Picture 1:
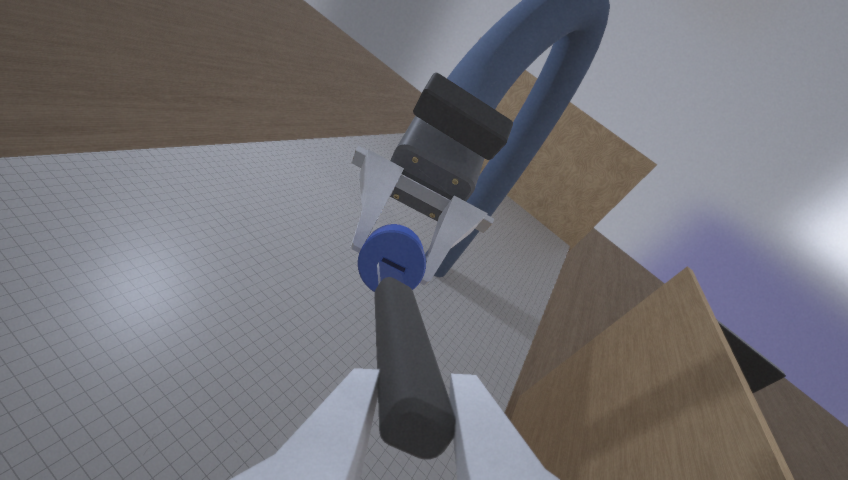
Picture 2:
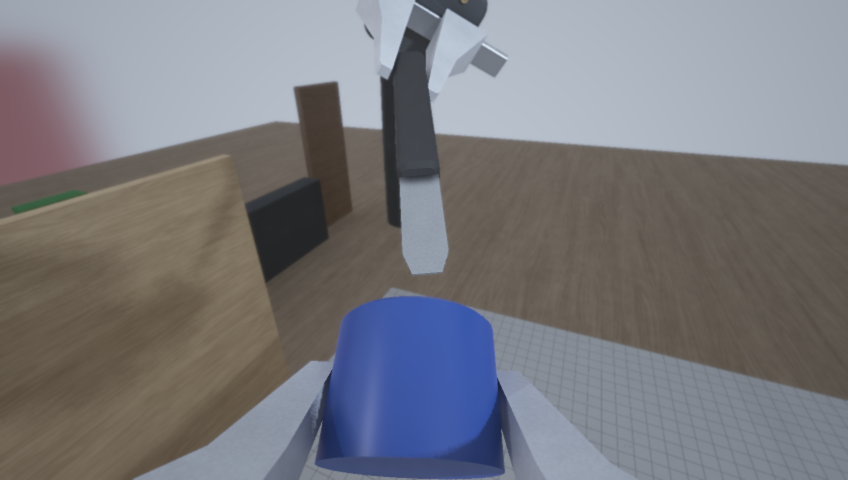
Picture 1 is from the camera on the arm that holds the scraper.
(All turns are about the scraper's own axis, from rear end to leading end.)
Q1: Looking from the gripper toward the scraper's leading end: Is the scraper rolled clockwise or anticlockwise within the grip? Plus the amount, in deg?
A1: clockwise, 29°
